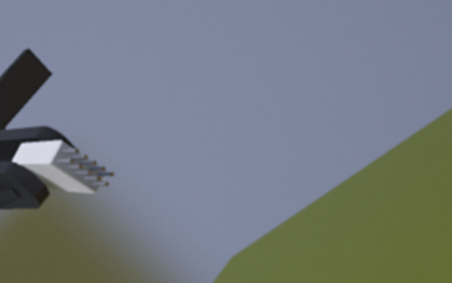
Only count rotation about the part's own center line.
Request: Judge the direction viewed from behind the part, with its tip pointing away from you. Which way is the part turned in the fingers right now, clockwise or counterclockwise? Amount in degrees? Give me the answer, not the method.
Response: Clockwise, 13 degrees
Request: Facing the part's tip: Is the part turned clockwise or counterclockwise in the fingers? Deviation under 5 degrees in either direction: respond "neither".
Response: Counterclockwise
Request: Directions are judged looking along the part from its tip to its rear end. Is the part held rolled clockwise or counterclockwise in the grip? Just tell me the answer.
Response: Counterclockwise
